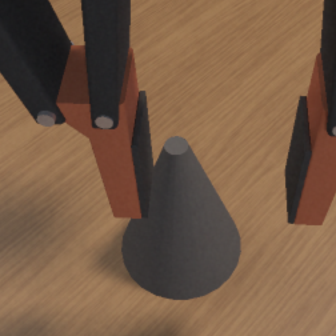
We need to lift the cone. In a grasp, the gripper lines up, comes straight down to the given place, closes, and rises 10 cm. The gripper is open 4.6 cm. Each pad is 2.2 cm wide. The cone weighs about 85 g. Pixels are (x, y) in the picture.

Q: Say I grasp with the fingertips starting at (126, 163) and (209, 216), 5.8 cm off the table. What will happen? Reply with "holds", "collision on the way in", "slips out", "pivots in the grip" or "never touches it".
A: holds
